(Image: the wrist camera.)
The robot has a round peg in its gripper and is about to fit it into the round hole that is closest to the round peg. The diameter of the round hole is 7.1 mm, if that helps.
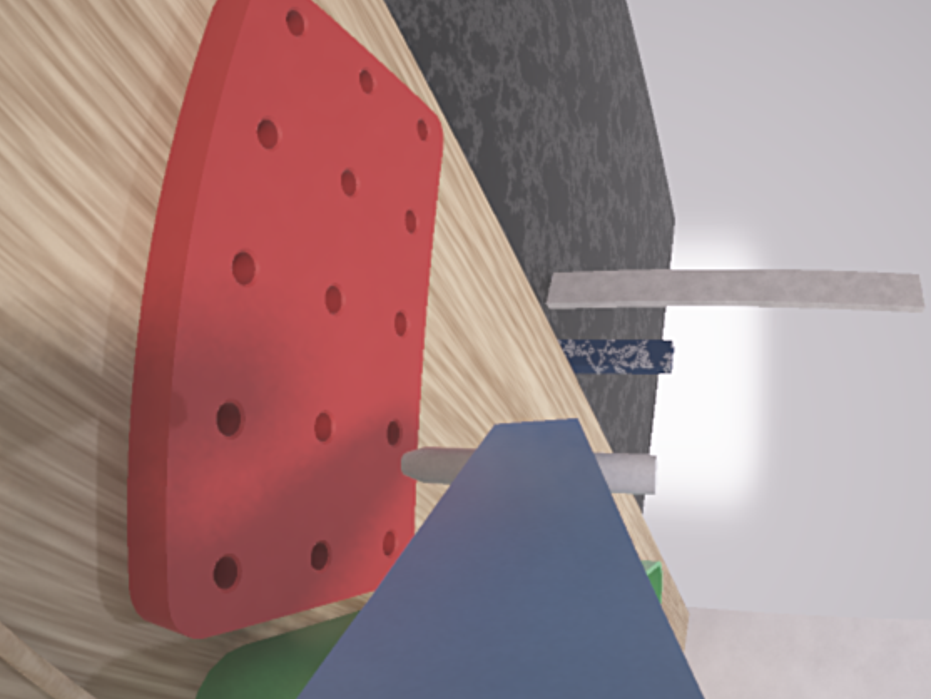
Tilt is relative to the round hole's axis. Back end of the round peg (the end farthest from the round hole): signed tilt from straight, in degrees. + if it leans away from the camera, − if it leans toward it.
6°
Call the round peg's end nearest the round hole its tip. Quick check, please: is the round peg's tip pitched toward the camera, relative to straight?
Yes
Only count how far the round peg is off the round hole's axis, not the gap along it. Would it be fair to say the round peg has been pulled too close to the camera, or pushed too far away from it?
pushed
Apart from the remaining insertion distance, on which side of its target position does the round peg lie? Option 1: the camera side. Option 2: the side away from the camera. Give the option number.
2
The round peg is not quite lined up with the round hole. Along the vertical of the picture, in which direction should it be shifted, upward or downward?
Upward
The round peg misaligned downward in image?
Yes
